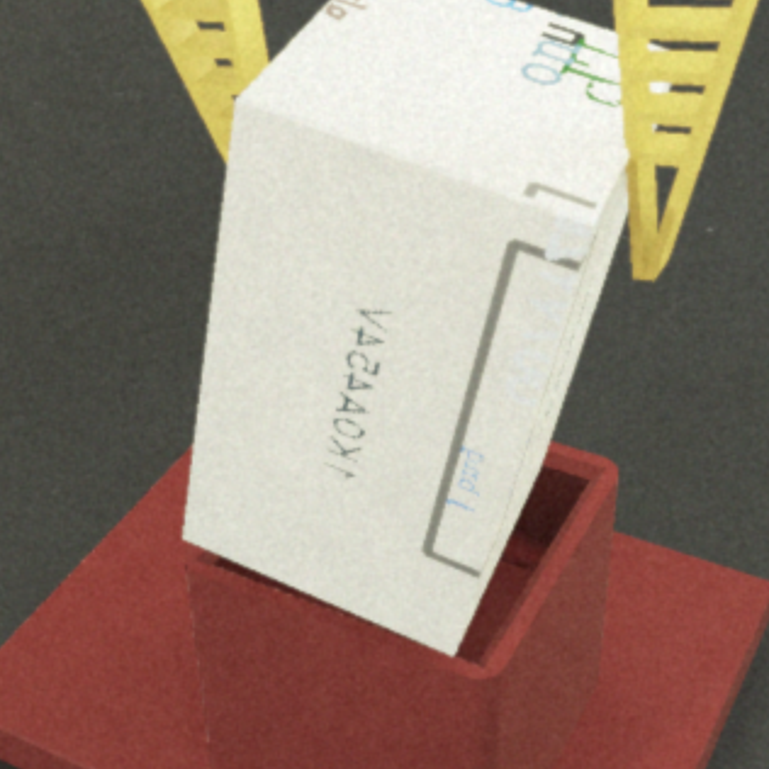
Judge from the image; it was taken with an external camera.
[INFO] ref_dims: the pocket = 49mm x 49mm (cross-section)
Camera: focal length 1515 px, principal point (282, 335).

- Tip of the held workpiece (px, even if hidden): (369, 502)
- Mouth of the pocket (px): (406, 512)
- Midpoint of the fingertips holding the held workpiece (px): (452, 245)
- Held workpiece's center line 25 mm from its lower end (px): (394, 395)
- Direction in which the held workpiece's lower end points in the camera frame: [-0.12, 0.75, 0.65]
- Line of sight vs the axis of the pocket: 48 degrees
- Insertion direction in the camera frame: [0.06, 0.81, 0.58]
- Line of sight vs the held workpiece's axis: 44 degrees
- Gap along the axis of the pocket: 7.7 mm
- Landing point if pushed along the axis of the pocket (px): (370, 536)
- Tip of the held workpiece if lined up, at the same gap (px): (405, 479)
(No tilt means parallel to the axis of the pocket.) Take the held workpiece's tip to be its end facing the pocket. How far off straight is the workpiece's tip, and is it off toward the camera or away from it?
5°, away from the camera
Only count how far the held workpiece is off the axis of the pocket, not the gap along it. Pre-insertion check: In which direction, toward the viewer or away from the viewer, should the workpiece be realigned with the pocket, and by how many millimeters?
Away from the viewer, 6.0 mm
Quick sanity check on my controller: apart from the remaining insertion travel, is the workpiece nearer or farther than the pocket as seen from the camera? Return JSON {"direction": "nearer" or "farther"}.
{"direction": "nearer"}
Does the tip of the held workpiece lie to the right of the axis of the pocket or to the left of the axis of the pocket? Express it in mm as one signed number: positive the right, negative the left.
-6.3
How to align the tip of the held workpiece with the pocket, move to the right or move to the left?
Right
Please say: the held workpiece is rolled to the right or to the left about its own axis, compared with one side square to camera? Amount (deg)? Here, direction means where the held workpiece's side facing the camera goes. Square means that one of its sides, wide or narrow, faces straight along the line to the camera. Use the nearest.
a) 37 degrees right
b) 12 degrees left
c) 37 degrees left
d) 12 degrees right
b
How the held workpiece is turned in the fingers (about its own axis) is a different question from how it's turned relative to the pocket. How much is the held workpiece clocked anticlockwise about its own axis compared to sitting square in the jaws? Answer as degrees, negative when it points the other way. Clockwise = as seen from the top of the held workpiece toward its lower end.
6
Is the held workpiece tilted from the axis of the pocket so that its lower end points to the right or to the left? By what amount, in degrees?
10 degrees left
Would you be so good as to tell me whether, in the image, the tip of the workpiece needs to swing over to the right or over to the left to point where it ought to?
It needs to swing 10° over to the right.
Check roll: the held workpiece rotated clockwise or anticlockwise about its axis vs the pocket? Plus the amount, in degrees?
6 degrees anticlockwise
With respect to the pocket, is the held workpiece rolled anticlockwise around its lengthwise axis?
Yes
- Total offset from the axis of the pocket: 8.7 mm
